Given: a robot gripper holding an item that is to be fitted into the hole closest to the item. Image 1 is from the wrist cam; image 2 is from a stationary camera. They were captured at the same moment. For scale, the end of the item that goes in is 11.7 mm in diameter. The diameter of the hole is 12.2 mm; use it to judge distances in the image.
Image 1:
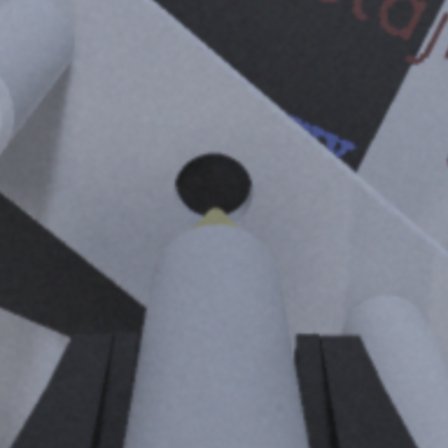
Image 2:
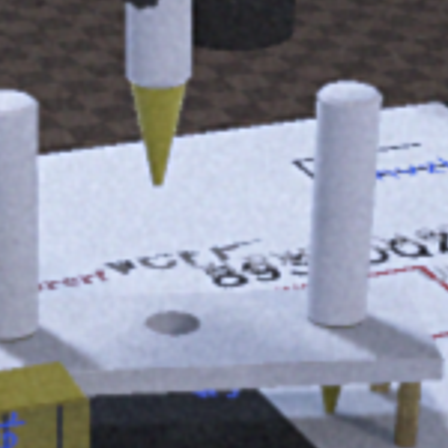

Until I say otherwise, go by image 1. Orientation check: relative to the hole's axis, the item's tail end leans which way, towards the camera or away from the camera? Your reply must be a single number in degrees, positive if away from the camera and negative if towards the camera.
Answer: -1
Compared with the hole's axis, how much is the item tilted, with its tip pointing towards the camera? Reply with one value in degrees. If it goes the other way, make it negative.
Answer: -1
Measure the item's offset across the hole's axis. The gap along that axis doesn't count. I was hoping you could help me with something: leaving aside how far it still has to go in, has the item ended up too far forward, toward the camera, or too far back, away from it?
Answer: forward
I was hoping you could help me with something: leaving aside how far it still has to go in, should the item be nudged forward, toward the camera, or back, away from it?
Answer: back
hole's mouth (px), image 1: (213,191)
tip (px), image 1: (215,217)
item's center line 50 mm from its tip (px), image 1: (216,400)
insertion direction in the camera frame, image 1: [-0.03, -0.21, 0.98]
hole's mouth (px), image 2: (173,323)
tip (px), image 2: (157,185)
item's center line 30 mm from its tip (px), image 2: (158,48)
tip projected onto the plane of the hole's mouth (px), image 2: (154,315)
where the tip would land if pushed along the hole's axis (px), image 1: (215,156)
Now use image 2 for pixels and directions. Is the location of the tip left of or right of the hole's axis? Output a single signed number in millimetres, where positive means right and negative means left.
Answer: -4.0
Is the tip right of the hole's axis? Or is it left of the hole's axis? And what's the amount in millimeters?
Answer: left, 4.0 mm
